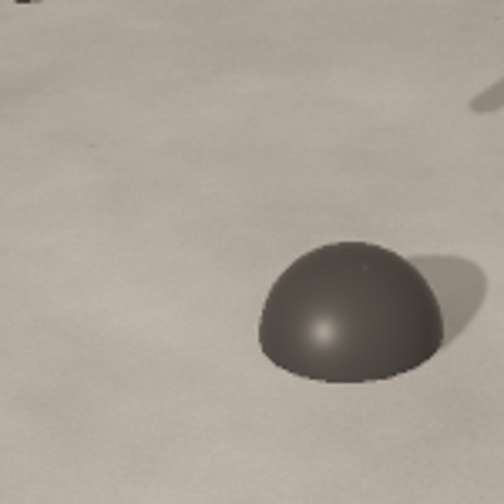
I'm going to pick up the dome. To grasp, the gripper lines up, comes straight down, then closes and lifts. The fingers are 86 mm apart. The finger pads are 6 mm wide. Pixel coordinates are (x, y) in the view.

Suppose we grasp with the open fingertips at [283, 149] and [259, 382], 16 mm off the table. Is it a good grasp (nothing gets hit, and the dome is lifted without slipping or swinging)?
No
